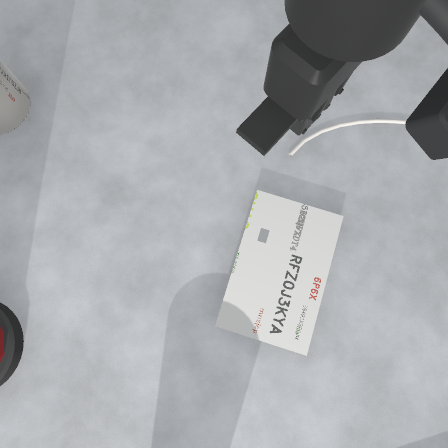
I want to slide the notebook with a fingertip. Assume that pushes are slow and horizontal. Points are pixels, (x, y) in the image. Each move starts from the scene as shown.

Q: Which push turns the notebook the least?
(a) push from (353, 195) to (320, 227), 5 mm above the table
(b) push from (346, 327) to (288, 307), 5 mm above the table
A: (a)

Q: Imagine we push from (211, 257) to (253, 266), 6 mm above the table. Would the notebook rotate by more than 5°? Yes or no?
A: No

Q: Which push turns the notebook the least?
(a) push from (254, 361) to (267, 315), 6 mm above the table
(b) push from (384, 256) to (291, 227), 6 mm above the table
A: (a)
